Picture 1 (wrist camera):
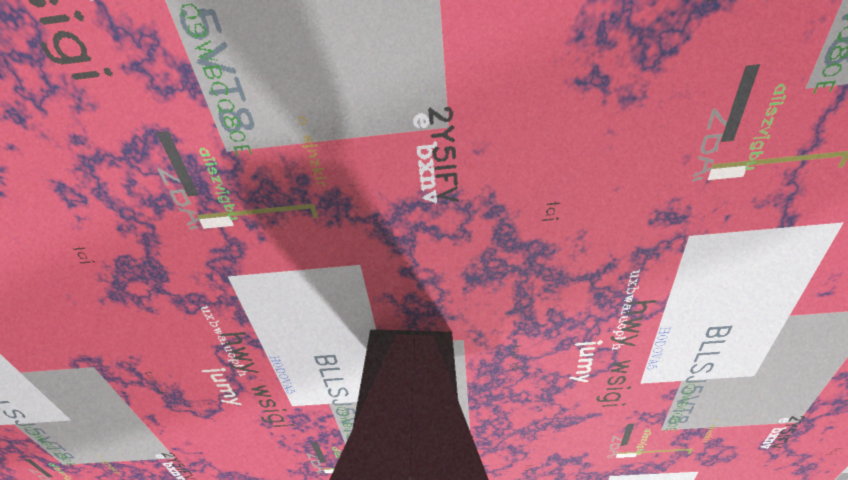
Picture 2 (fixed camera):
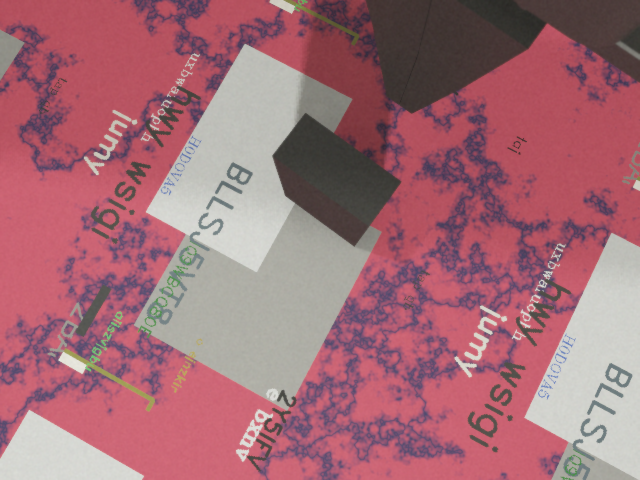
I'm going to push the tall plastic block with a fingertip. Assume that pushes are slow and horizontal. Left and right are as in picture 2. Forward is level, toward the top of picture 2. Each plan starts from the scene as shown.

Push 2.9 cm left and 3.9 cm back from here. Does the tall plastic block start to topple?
Yes.

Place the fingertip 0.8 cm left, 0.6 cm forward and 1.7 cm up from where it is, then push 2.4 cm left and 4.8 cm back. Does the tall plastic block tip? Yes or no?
Yes
